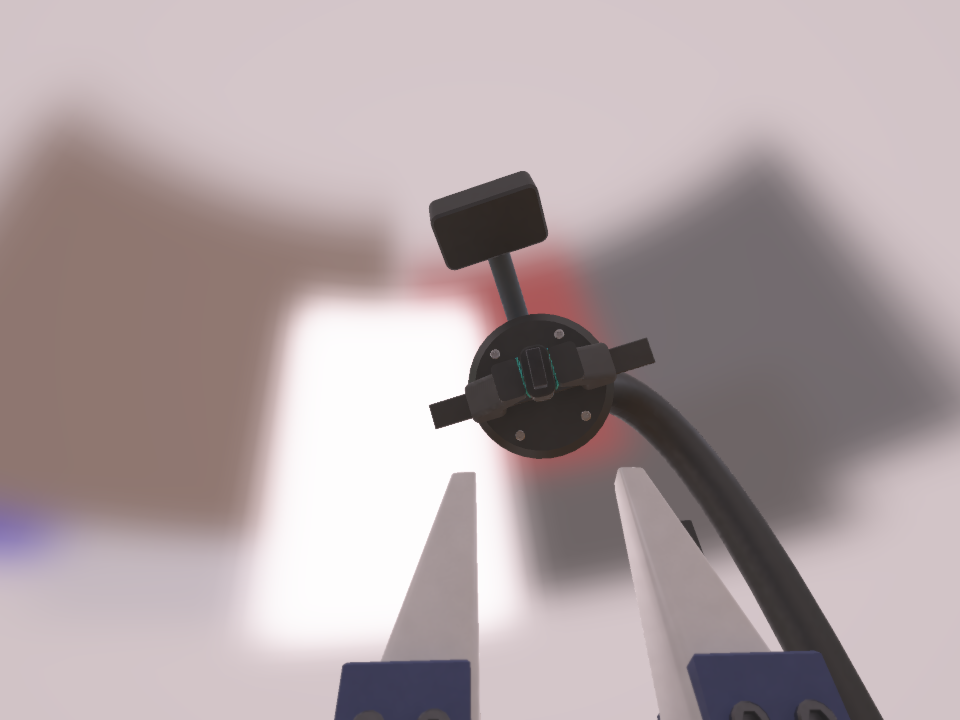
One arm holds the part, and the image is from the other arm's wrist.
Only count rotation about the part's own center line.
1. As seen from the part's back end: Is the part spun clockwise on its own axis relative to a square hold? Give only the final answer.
no

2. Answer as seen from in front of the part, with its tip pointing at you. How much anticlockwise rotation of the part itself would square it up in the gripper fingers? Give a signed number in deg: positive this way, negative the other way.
5
